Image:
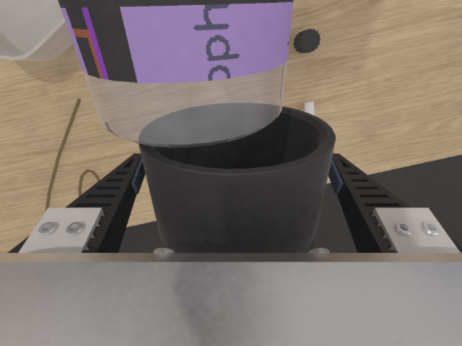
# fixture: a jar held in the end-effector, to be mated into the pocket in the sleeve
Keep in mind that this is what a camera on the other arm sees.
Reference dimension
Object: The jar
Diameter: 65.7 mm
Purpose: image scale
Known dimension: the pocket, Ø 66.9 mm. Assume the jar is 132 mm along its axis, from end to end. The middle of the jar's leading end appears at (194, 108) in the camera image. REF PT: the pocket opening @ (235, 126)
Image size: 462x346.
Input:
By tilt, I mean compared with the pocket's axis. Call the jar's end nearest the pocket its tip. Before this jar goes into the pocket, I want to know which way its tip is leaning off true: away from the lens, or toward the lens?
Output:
Away from the lens

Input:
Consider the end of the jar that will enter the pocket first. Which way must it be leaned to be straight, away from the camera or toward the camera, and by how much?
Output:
Toward the camera, 5°

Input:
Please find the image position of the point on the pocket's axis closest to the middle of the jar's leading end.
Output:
(235, 105)

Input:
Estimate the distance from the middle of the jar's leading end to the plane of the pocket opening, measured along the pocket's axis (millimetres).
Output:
9 mm

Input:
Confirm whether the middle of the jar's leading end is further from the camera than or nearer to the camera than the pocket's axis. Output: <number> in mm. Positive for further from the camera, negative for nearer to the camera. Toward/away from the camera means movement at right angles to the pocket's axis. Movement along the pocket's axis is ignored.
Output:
-2

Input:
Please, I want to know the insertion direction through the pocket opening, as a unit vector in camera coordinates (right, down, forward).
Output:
[0.02, 0.86, 0.51]

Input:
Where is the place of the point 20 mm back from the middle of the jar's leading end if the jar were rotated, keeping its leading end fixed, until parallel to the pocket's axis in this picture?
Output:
(189, 49)

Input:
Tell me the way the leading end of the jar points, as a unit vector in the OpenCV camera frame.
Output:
[0.02, 0.82, 0.58]

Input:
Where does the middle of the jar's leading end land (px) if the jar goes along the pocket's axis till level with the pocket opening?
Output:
(196, 129)
